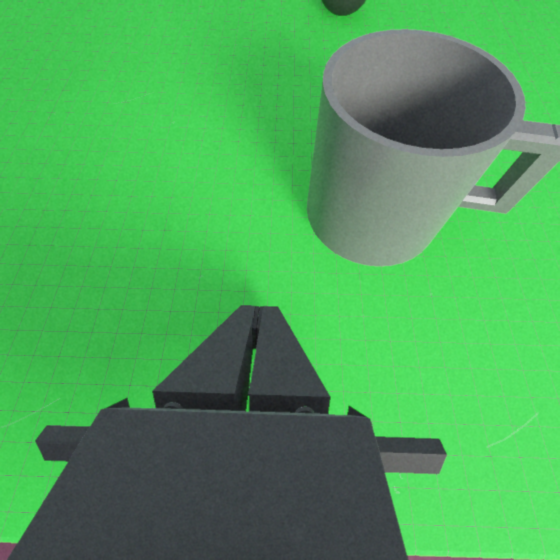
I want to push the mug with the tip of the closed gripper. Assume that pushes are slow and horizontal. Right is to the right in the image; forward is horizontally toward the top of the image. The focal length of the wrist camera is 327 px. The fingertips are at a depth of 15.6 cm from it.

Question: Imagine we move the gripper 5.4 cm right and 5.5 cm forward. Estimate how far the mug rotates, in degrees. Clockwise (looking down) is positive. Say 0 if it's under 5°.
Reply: 0

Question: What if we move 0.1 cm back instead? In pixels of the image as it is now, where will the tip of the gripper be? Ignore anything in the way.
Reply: [260, 317]
